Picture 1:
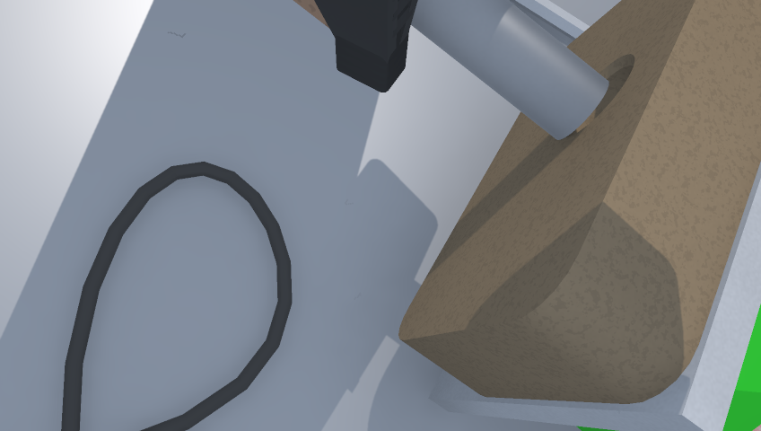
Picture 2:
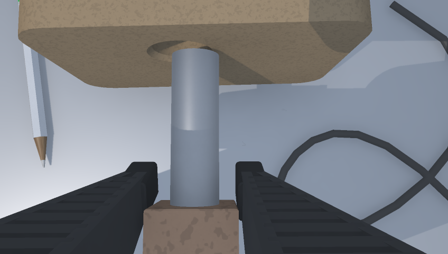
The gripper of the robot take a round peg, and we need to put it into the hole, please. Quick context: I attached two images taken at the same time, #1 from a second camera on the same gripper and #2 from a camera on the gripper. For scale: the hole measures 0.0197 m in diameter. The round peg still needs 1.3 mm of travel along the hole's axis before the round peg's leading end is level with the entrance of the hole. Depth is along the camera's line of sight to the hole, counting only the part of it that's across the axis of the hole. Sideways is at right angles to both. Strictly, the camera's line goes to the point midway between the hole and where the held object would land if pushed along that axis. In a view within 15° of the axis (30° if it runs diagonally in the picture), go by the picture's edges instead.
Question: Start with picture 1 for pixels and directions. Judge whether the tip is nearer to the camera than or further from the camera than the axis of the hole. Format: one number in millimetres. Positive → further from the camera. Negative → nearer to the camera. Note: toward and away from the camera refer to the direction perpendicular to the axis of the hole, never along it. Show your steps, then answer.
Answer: Picture 1: tip at (581, 110), hole at (595, 96)
Picture 2: tip at (195, 55), hole at (180, 52)
Let g be the gap along the axis, d the offset away from picture 1's camera, and s the offset downward in picture 1
s ≈ 4.2 mm
In picture 1 it looks 0.3 mm out along the axis: 0.96 g + 0.28 d = 0.3
In picture 2 it looks 5.4 mm across the axis (right is positive): -0.6 d + 0.8 s = 5.4
Solving: g = 1.3 mm, d = -3.4 mm
Answer: -3.4

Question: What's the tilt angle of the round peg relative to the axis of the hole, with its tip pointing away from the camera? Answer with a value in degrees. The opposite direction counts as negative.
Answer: -2

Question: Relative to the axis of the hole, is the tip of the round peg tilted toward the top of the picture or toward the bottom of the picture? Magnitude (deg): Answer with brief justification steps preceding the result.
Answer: Tip at (581, 110)
30 mm back along its center line: (477, 27)
If it were straight, that would be at (477, 28)
The difference has a component of 1.0 px toward the top of the picture
At about 4.8 px/mm, that's 1.0 / 4.8 = 0.2 mm
Its tail end leans asin(0.2 / 30) = 0° that way
Answer: 0 degrees
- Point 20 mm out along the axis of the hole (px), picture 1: (527, 42)
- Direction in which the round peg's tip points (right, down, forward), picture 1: [0.80, 0.59, 0.10]
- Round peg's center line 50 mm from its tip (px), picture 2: (194, 198)
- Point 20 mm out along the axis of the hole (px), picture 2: (180, 107)
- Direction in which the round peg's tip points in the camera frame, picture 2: [0.00, -0.99, 0.11]
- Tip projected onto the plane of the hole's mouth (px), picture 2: (195, 52)
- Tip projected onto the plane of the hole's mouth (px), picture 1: (585, 113)

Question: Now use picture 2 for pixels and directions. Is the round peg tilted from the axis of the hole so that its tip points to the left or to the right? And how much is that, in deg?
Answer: Right, 1 degree

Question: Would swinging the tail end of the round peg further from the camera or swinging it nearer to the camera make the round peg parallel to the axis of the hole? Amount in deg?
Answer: Nearer, 1 degree

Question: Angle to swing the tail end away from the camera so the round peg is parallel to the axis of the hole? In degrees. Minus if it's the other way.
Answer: -1
